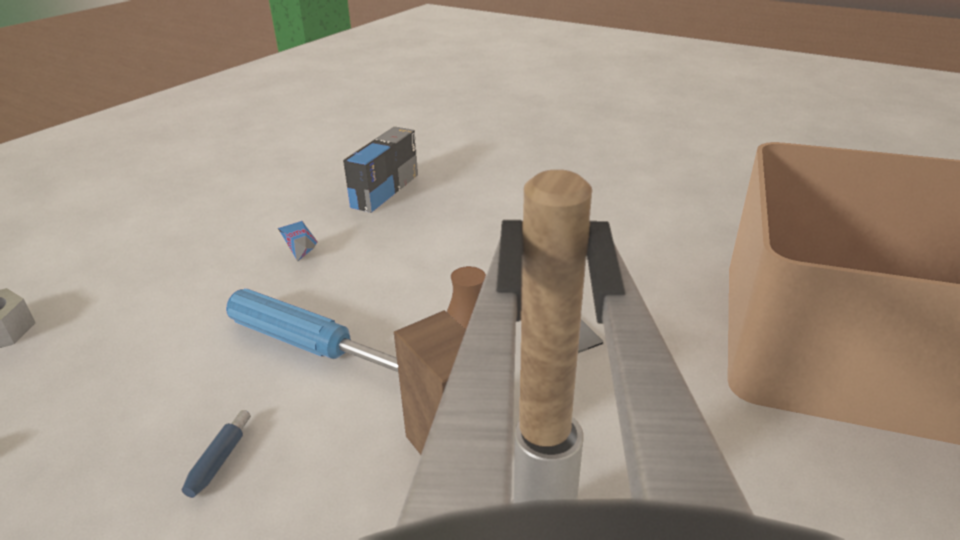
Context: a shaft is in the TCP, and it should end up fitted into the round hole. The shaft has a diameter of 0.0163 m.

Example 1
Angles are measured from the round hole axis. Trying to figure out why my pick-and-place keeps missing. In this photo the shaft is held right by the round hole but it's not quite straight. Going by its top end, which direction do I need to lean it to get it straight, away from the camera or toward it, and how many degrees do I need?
Away from the camera, 3°

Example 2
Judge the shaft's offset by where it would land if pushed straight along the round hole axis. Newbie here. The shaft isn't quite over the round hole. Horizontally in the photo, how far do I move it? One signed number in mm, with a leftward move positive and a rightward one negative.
-1.4 mm

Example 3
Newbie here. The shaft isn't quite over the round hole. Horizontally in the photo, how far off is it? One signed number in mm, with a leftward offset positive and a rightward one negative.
+1.4 mm

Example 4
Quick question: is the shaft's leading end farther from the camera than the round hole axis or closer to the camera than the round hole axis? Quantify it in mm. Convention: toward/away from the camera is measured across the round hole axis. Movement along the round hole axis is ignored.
1.9 mm closer

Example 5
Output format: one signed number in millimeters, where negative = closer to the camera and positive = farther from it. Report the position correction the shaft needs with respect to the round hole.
1.9

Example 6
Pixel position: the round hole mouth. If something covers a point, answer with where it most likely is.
(549, 432)

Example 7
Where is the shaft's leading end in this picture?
(545, 429)

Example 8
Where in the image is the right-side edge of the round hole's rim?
(577, 435)

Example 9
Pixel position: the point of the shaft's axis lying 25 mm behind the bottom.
(548, 373)

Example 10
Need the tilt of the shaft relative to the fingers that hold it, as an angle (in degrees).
85

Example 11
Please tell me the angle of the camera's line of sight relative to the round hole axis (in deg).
42

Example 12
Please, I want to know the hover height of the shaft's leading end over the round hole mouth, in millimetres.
3.5
